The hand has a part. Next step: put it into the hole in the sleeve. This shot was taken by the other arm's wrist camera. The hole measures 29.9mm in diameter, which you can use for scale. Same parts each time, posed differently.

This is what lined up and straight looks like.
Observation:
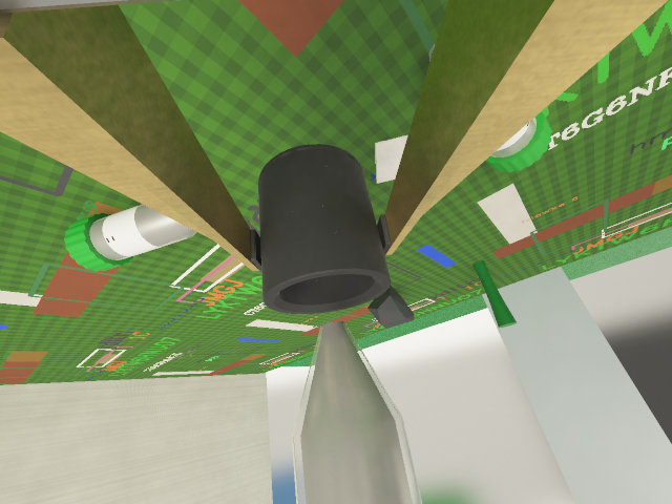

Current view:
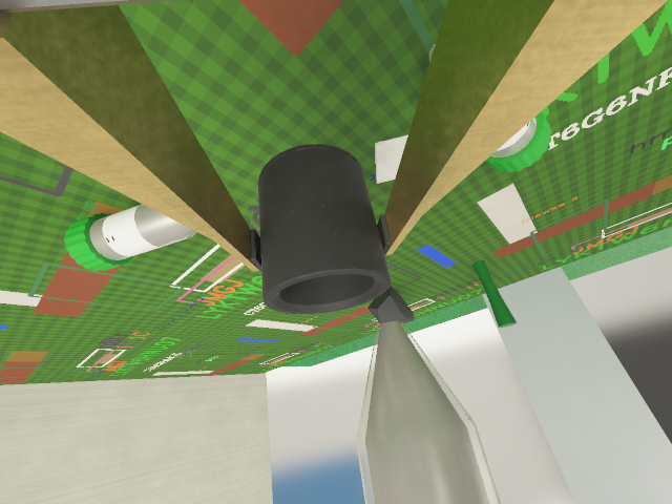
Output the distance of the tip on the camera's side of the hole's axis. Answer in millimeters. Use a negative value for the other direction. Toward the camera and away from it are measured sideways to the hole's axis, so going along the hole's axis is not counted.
2
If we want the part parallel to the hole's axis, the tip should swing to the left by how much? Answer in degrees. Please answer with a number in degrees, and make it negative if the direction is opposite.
0.4
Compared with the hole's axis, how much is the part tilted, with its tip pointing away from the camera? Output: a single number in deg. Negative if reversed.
0.9
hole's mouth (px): (328, 296)
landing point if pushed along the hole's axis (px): (380, 284)

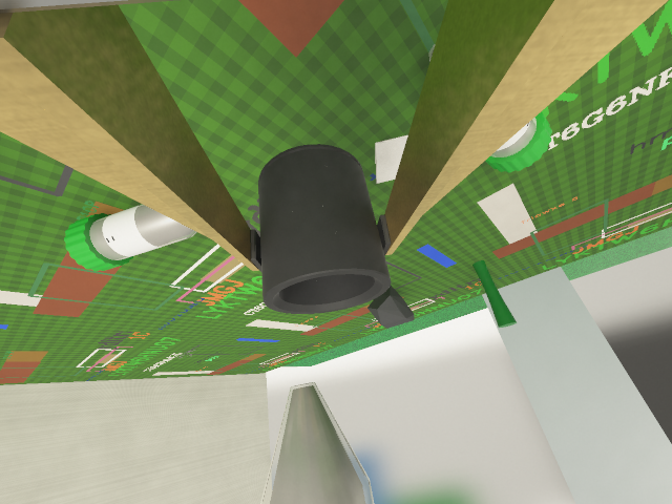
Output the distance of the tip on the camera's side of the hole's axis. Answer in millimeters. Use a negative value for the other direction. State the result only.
-8
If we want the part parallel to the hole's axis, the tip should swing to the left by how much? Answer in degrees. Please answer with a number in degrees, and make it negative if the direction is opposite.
-1.8
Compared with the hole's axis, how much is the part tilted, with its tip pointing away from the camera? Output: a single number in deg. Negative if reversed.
-1.1
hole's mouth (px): (328, 296)
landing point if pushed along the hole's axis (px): (295, 308)

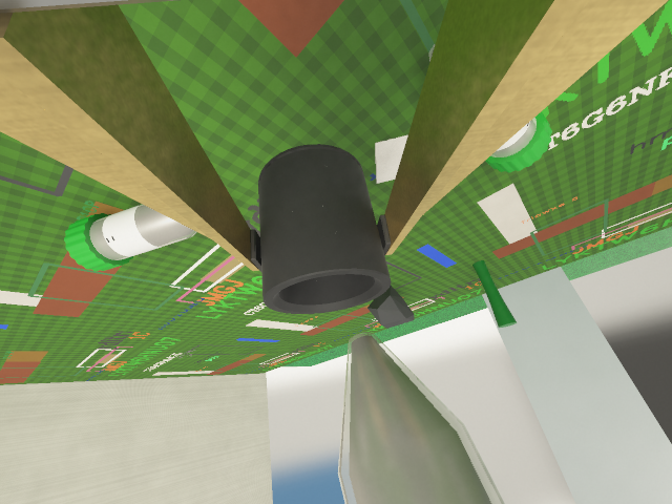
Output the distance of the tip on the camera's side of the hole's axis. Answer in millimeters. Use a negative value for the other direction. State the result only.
6
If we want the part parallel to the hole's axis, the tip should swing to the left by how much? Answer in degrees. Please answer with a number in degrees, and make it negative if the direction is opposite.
-8.8
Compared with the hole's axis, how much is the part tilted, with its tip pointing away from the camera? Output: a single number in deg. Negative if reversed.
12.8
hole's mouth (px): (328, 296)
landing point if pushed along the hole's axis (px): (351, 286)

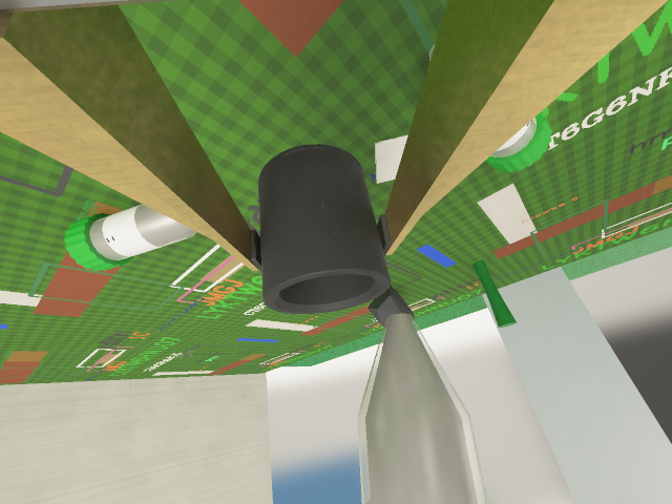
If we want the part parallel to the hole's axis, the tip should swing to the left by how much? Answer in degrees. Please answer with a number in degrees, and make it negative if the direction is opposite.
6.9
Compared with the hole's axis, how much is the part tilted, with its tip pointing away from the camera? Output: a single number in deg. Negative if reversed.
-0.8
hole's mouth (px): (328, 296)
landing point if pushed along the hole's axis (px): (391, 286)

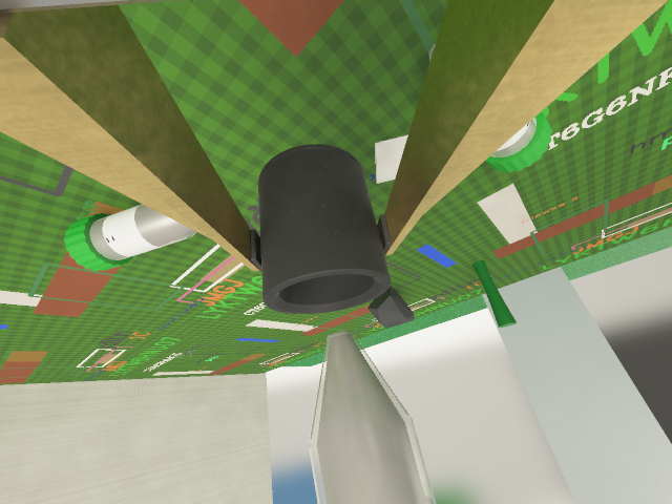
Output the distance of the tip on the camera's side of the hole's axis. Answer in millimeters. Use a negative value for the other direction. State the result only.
-2
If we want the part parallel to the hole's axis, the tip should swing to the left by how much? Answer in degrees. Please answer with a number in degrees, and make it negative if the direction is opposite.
-3.7
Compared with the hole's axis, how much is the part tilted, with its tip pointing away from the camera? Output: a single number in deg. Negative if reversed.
-5.9
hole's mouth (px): (328, 296)
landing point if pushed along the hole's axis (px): (333, 297)

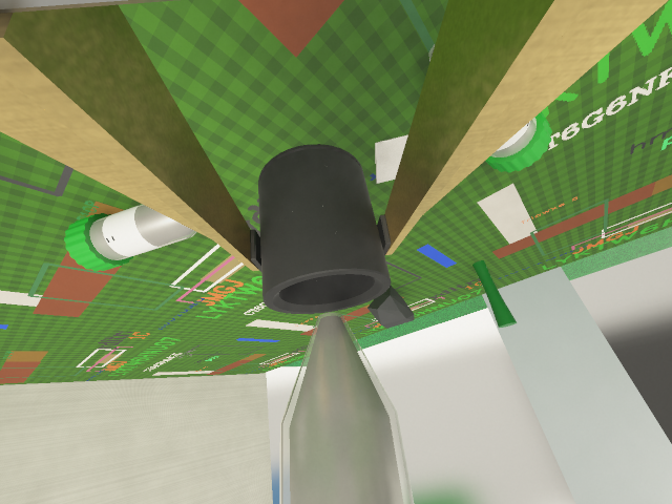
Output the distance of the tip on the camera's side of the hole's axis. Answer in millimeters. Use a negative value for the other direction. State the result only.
2
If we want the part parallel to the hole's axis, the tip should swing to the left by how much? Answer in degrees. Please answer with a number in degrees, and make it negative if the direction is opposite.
3.2
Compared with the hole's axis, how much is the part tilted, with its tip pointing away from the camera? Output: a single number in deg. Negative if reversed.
4.5
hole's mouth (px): (328, 296)
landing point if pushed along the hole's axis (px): (327, 293)

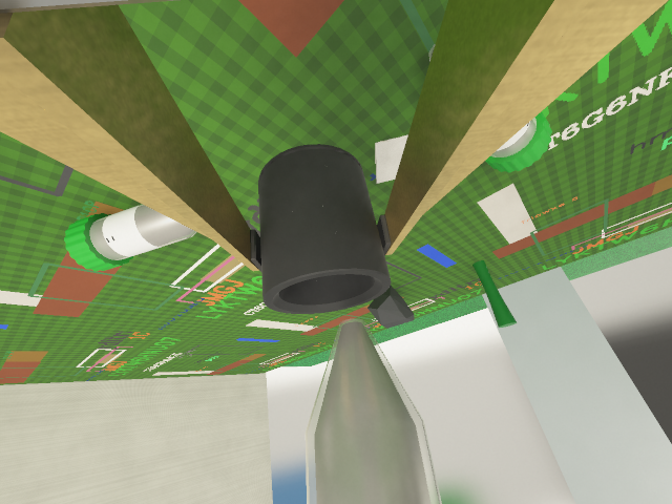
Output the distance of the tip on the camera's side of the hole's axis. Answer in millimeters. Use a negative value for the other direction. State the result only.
2
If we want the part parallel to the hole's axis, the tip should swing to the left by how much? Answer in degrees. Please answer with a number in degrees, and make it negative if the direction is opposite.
3.6
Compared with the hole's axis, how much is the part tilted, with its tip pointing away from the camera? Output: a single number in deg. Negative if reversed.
5.6
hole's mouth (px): (328, 296)
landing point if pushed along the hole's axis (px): (346, 291)
